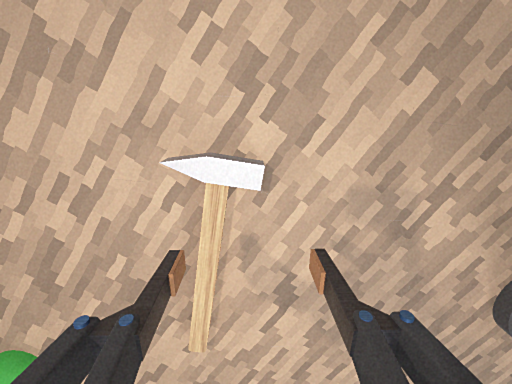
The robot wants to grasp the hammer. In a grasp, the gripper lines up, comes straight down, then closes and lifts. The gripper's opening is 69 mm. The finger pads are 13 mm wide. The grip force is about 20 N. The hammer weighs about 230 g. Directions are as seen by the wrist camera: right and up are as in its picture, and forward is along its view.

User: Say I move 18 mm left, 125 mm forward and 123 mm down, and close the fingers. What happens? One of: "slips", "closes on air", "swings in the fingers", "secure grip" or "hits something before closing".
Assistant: hits something before closing

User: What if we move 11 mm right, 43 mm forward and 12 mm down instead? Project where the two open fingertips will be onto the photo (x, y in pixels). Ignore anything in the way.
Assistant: (217, 259) and (311, 258)

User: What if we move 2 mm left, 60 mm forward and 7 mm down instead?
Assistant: (204, 247) and (290, 246)
